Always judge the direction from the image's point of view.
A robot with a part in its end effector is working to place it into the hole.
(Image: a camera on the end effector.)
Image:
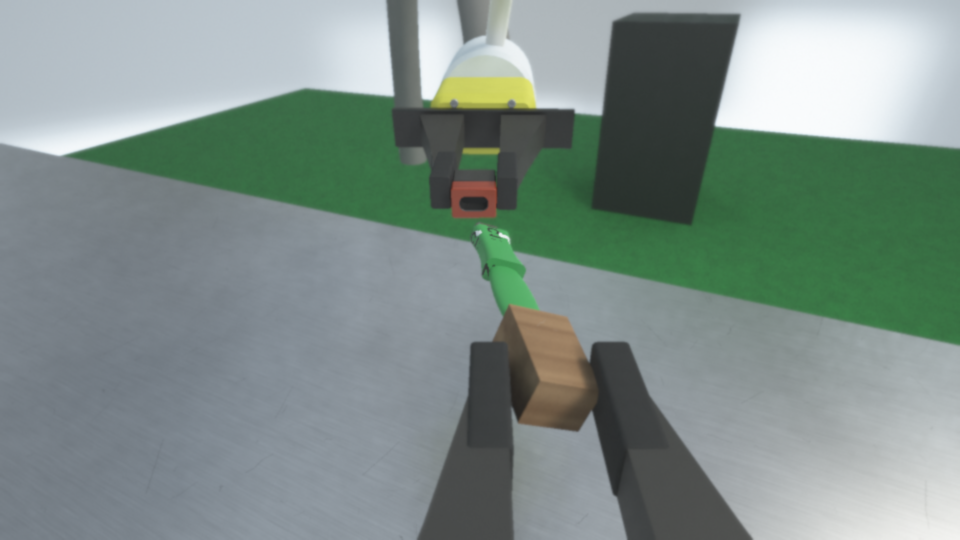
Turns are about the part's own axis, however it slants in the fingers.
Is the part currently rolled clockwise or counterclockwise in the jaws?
clockwise

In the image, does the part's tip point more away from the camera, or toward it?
away
